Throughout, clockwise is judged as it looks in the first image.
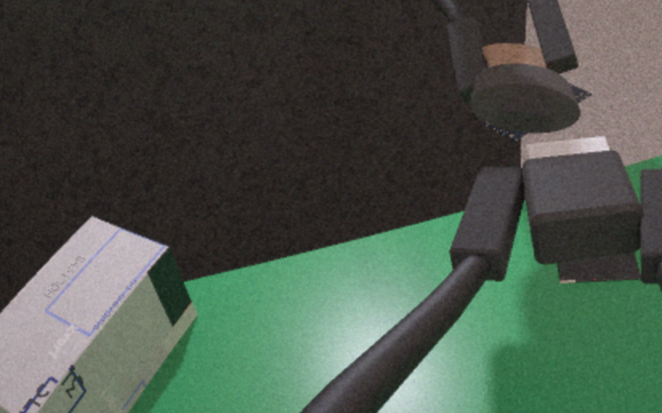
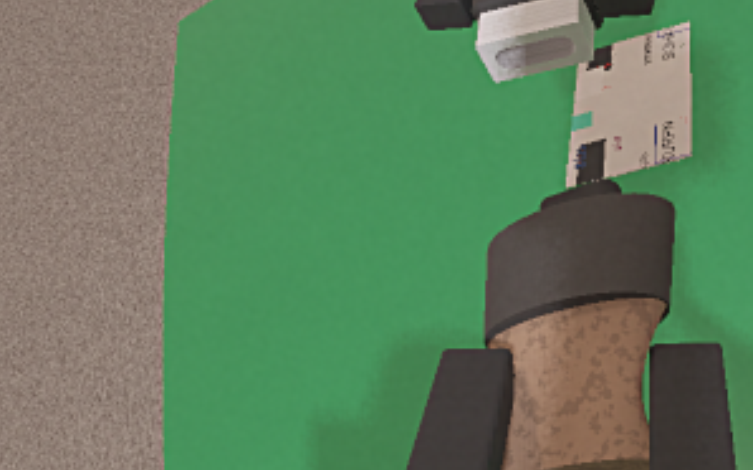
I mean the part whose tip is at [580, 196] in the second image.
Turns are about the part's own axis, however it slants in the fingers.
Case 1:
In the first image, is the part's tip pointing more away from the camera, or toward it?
toward
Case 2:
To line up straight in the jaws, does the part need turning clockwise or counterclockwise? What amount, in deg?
counterclockwise, 26°
